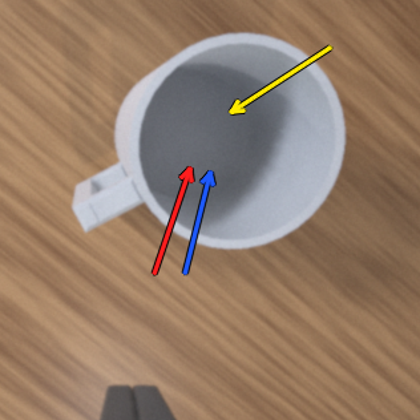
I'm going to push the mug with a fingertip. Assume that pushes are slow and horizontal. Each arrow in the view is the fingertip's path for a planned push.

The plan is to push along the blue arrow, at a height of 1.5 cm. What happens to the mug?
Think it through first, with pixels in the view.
The push goes from (185, 272) to (210, 172).
In the view, it goes mostly up.
The center of mass is at (190, 144). Projected to the push's height, it's at (179, 141).
The push's line passes right of the center of mass.
Pushing up, right of the center of mass, turns it counterclockwise.
Answer: It slides, and turns counterclockwise by about 15° (seen from above).
